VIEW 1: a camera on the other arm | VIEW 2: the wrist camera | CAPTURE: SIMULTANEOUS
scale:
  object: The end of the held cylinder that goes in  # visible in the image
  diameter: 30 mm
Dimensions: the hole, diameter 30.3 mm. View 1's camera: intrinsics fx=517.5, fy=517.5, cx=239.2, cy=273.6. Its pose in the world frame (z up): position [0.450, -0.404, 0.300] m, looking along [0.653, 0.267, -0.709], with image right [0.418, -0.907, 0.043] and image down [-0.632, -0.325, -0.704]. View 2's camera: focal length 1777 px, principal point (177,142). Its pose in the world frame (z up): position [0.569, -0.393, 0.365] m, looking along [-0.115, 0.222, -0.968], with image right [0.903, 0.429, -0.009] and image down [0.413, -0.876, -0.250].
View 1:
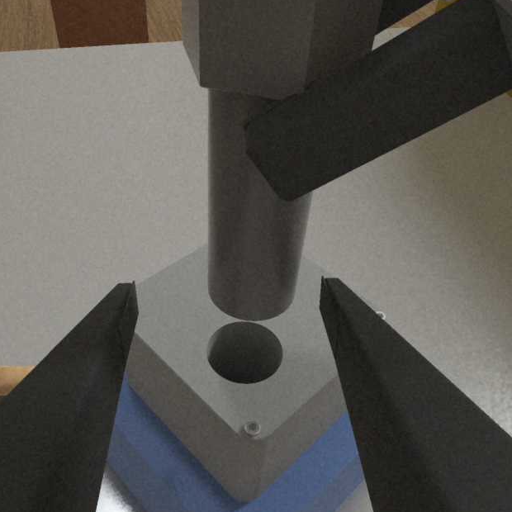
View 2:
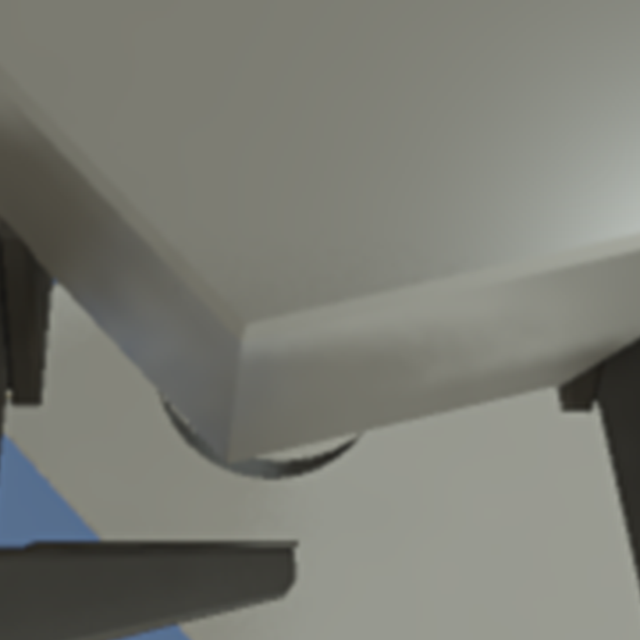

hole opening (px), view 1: (244,351)
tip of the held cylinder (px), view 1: (251,287)
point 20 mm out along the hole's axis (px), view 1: (247,318)
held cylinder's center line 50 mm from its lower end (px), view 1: (262,162)
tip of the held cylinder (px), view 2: (277,321)
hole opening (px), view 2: (270,361)
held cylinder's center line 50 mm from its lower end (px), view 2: (299,230)
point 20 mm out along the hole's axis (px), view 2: (277,340)
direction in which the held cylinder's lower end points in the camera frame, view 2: [0.02, 0.25, 0.97]
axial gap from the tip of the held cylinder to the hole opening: 37.8 mm
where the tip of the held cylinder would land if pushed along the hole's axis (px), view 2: (264,365)
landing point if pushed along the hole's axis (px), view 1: (246,352)
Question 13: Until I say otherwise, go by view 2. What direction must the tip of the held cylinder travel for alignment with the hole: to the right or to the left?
right
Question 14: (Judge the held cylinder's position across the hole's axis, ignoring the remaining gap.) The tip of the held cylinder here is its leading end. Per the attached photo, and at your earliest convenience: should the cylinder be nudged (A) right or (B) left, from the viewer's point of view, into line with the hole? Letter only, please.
A
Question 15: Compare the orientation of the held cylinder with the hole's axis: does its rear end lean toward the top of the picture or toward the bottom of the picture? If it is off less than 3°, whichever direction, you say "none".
none
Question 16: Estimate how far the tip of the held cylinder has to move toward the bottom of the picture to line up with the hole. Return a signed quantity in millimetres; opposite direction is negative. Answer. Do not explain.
-0.5
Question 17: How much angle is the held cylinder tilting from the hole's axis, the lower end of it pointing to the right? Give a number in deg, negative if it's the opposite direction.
0
